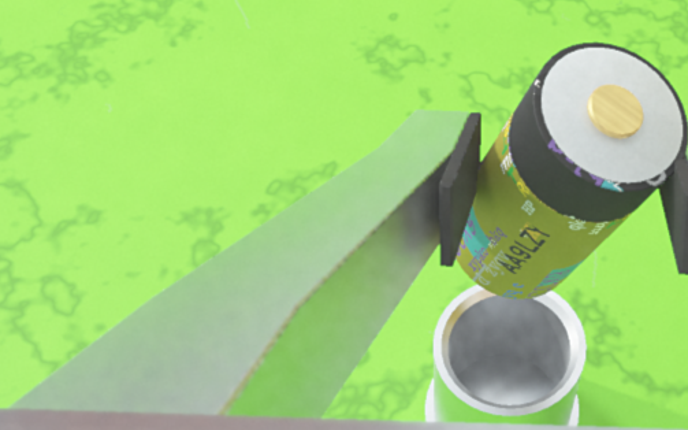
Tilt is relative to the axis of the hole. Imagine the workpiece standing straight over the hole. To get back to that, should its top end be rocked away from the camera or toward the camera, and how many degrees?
Away from the camera, 9 degrees.

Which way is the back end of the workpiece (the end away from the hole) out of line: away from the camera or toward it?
Toward it

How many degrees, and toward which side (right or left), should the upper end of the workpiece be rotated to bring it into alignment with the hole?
16° to the left

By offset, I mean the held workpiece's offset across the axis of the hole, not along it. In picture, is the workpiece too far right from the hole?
No

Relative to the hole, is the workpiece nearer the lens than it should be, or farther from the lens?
Farther
